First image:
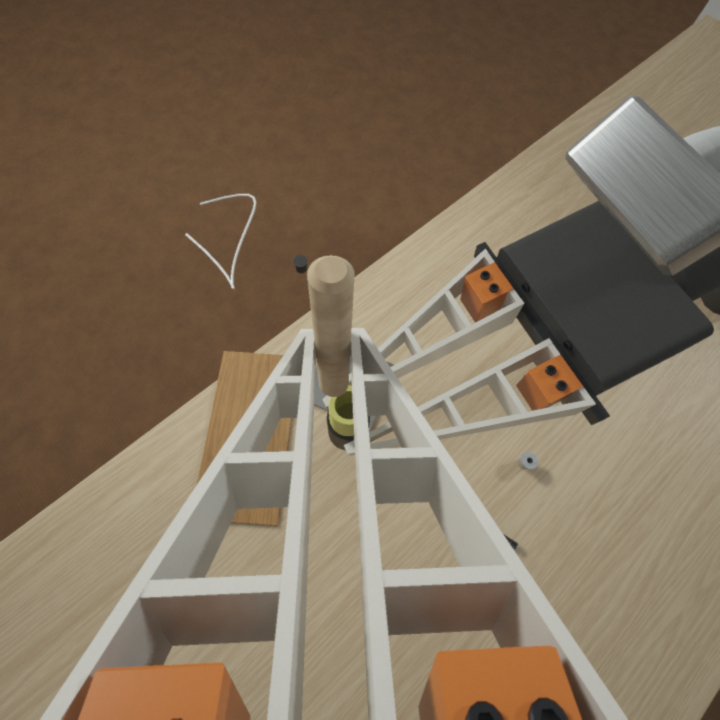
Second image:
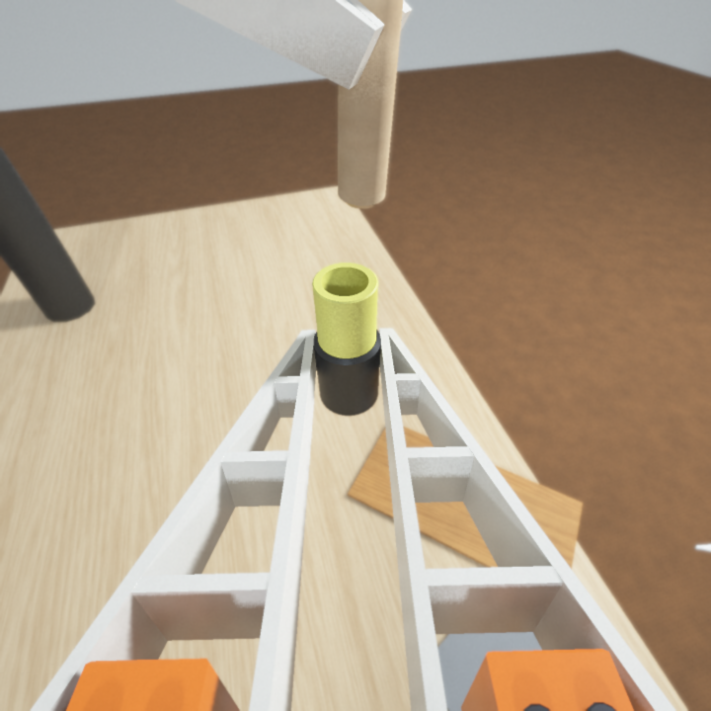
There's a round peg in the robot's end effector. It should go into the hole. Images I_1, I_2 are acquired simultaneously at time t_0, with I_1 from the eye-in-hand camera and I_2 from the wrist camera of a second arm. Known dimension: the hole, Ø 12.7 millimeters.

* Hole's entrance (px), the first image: (349, 404)
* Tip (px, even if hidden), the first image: (333, 384)
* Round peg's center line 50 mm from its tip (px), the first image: (332, 317)
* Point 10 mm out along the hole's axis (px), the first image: (349, 397)
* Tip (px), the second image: (361, 200)
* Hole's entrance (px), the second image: (345, 281)
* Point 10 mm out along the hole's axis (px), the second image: (343, 248)
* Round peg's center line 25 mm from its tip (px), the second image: (366, 82)
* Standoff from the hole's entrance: 20.1 mm
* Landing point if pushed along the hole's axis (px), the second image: (361, 269)
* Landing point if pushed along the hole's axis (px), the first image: (334, 400)
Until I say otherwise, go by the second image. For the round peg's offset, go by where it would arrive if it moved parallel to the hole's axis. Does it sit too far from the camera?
Yes.
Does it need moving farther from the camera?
No.
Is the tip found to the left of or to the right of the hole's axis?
Right
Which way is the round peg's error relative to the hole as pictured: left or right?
Right
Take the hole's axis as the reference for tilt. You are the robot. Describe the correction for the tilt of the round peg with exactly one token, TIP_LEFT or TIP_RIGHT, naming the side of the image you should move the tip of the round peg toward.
TIP_RIGHT
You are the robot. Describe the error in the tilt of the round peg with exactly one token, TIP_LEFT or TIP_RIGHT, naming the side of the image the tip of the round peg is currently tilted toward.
TIP_LEFT
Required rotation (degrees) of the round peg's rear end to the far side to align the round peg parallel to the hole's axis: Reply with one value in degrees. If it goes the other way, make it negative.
+1
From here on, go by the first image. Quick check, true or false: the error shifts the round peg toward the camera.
False
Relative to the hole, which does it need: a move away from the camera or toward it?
toward
